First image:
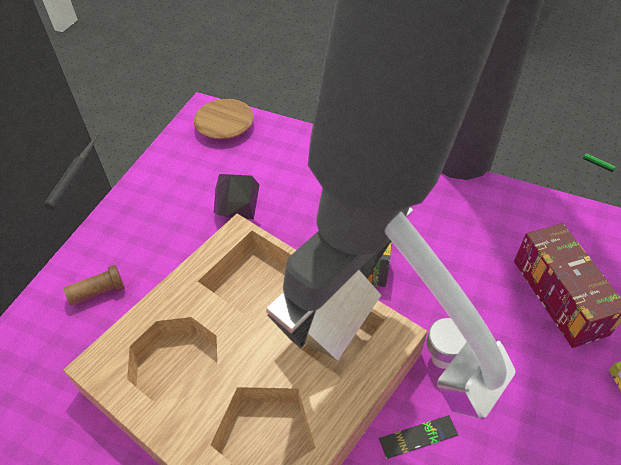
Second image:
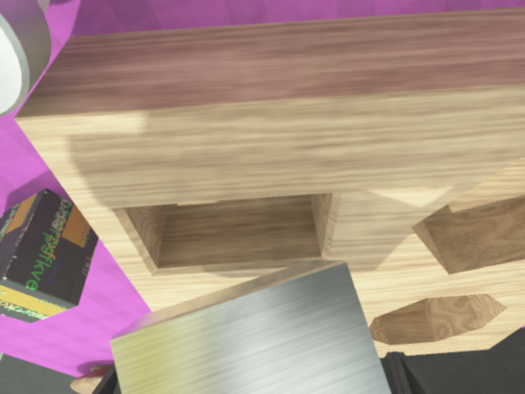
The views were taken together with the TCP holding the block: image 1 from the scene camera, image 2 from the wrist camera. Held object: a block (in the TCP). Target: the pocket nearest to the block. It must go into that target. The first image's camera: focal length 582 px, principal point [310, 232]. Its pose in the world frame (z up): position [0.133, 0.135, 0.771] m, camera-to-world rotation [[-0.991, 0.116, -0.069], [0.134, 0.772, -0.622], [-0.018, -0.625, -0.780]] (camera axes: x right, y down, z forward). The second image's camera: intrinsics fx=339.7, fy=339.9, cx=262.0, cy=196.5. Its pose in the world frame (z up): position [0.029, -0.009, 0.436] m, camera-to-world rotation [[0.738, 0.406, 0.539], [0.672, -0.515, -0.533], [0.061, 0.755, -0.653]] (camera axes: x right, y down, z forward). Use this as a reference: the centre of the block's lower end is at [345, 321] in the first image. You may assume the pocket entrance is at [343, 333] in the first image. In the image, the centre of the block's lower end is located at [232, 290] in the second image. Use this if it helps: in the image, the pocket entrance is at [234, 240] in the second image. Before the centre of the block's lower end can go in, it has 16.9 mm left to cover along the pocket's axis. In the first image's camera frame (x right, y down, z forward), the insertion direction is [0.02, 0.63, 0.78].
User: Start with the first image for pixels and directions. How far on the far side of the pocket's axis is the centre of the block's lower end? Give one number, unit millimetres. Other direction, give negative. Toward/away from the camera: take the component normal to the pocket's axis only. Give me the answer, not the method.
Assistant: 0.6

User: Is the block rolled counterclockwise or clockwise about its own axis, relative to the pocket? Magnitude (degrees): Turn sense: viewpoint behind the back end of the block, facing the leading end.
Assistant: clockwise, 2.4°

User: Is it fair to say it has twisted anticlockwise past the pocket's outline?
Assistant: No

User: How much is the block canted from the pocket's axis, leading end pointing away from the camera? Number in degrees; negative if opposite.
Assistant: -6.4

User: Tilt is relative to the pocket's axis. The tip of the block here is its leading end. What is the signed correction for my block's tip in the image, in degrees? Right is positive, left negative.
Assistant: -33.8°

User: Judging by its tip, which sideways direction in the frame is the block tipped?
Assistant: Right
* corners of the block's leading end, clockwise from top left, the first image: [351, 286], [380, 296], [338, 360], [310, 346]
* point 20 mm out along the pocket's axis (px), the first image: [344, 319]
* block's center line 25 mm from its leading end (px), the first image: [326, 302]
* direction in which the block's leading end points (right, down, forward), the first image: [0.56, 0.62, 0.55]
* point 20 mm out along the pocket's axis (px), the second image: [235, 300]
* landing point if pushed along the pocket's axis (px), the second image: [232, 240]
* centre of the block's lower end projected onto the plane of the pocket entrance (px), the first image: [344, 332]
